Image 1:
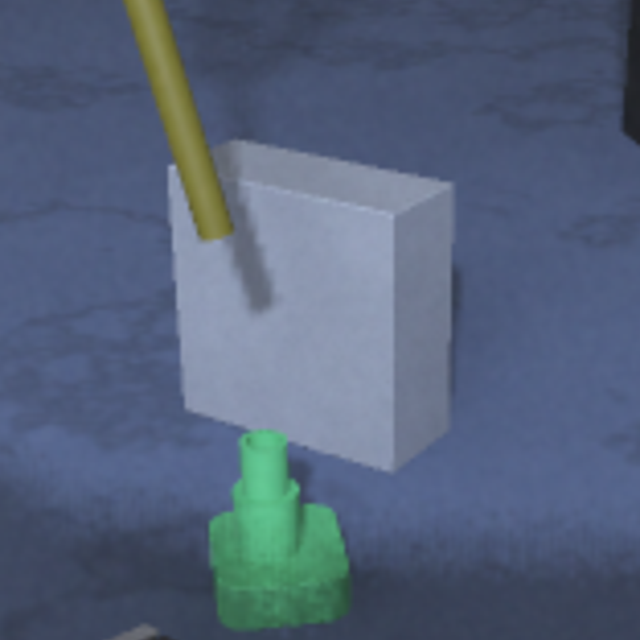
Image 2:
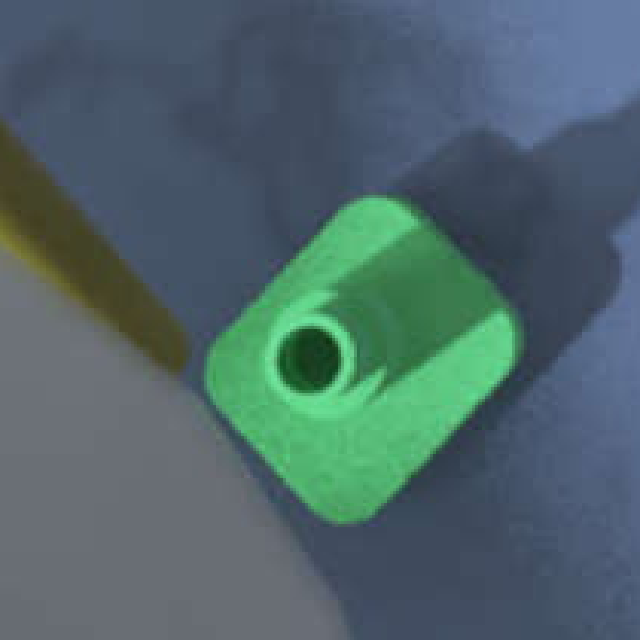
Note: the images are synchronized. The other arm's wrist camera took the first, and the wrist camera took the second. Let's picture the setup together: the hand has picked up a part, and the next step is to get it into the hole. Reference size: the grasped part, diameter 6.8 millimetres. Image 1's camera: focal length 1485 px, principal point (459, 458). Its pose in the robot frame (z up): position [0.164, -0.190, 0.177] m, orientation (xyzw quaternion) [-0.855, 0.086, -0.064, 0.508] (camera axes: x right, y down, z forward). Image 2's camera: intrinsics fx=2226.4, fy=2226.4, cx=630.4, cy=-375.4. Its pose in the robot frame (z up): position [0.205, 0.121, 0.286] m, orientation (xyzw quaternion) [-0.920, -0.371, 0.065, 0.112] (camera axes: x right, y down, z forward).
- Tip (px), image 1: (217, 236)
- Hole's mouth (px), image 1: (263, 440)
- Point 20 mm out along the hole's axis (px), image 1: (259, 350)
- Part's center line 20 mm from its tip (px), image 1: (184, 130)
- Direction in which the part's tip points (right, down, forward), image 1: [0.25, 0.91, 0.33]
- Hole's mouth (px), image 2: (309, 360)
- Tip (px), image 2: (152, 351)
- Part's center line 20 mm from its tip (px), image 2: (91, 288)
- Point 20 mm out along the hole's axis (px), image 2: (274, 373)
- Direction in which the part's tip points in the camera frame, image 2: [0.07, 0.53, 0.84]
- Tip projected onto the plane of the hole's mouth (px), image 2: (252, 326)
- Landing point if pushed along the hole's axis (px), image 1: (229, 447)
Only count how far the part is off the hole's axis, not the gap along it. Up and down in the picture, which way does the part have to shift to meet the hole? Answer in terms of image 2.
Down
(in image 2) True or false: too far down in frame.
False
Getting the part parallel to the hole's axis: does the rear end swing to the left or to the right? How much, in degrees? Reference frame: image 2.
2° right
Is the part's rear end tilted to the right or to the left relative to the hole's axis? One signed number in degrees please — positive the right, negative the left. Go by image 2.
-2
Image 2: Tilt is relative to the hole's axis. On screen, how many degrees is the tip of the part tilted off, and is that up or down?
18°, down
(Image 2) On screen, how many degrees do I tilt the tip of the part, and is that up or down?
18°, up
